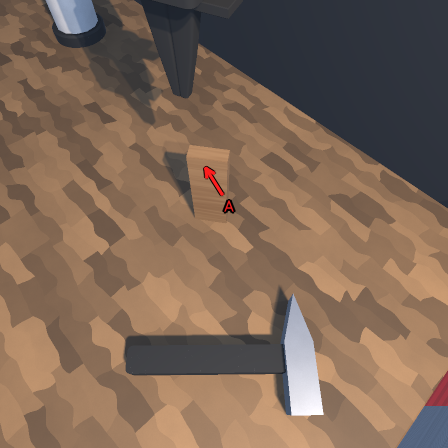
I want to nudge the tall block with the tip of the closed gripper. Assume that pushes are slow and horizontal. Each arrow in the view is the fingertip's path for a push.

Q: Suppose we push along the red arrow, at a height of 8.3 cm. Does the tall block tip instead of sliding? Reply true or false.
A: true

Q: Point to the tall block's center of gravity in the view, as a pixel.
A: [210, 189]
